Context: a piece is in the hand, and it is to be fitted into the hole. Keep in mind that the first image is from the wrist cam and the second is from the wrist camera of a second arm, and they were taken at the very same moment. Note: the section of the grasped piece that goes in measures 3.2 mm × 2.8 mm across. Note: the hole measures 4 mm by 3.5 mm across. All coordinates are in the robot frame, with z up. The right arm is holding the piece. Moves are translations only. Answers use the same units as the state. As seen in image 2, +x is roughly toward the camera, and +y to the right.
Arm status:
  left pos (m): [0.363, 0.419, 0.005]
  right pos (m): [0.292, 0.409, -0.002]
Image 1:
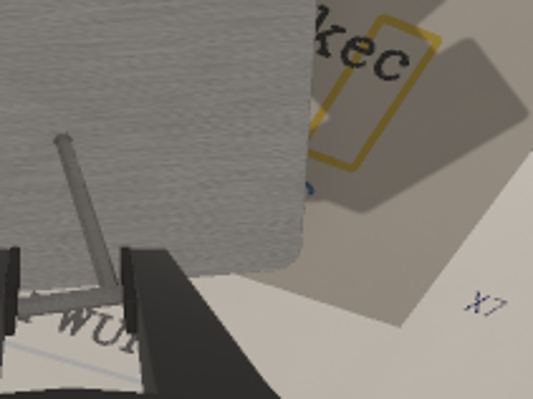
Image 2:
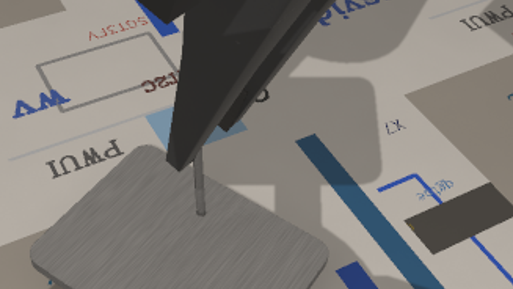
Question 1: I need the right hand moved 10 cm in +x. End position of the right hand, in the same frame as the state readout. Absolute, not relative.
[0.392, 0.409, -0.002]
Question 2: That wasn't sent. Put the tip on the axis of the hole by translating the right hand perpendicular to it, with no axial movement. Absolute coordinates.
[0.292, 0.409, -0.002]
